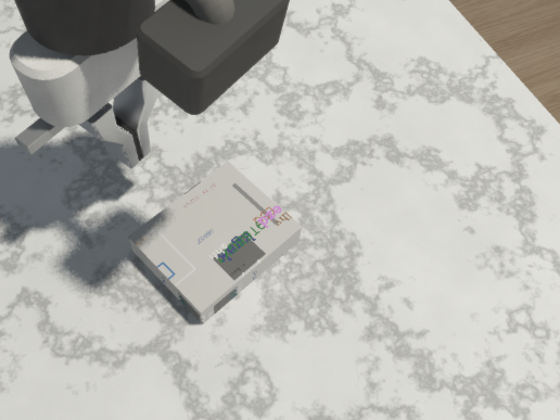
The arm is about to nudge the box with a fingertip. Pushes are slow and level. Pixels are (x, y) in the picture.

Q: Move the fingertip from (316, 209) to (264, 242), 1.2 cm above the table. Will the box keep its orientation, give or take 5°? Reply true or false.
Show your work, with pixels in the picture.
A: In the picture, it goes mostly left.
The center of mass is at (215, 239).
The push's line passes below the center of mass.
Pushing left, below the center of mass, turns it clockwise.
Answer: false
